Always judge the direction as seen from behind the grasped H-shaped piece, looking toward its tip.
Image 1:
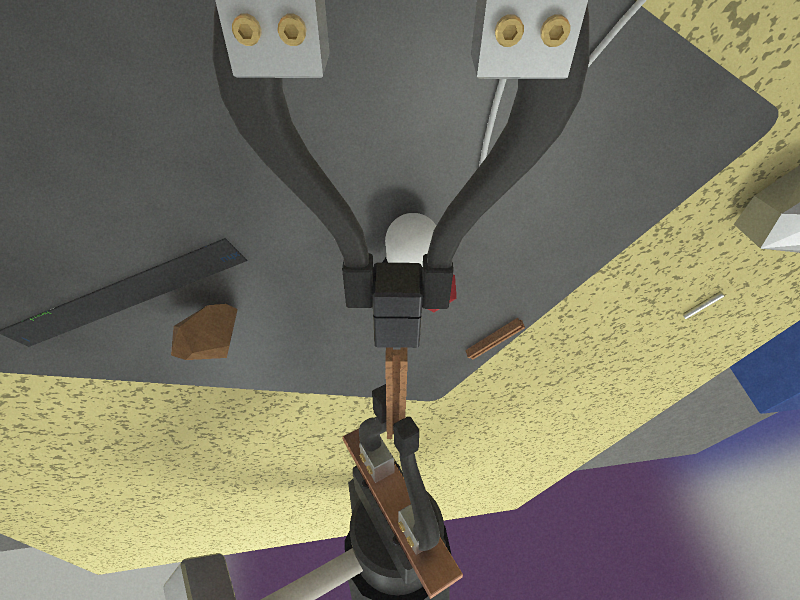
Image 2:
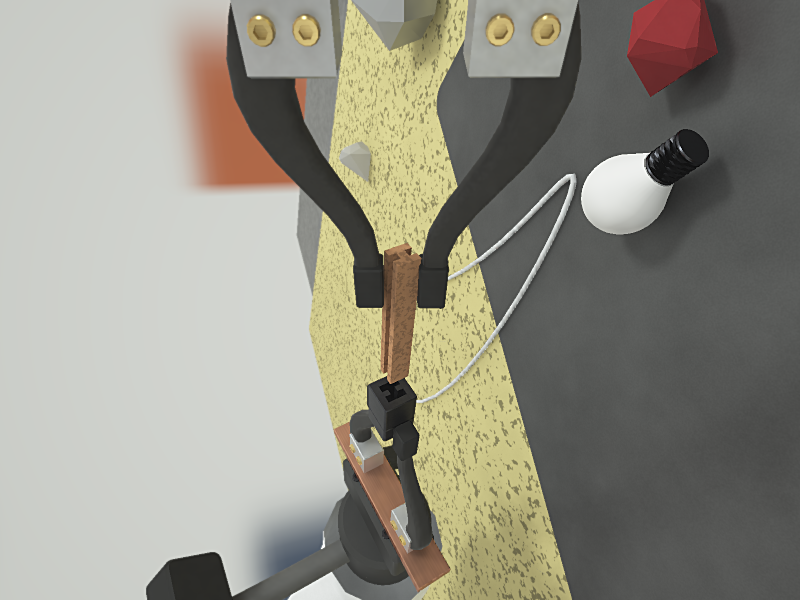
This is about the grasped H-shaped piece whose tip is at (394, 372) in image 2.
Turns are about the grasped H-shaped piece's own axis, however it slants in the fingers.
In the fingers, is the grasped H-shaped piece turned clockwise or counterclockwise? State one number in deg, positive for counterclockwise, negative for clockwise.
31

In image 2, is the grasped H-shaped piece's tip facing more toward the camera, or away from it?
Away

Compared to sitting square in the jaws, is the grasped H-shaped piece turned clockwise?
No
